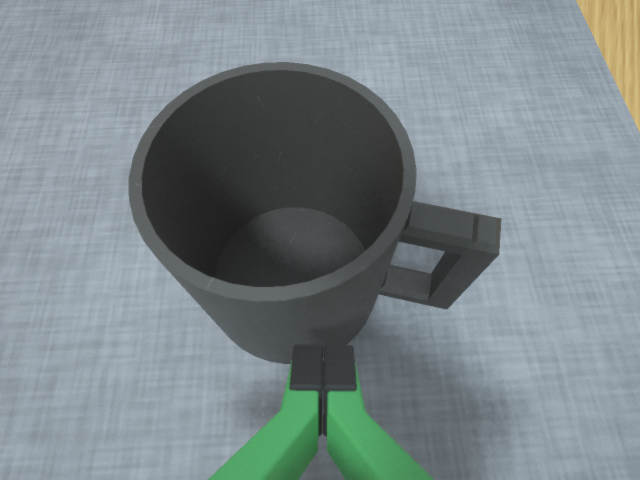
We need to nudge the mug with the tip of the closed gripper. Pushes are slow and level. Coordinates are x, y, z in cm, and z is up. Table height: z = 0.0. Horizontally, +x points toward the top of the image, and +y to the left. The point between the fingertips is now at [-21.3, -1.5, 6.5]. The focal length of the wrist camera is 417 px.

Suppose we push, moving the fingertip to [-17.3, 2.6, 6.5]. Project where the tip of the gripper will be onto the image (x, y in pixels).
[192, 237]

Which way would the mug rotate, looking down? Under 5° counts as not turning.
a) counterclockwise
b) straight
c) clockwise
c
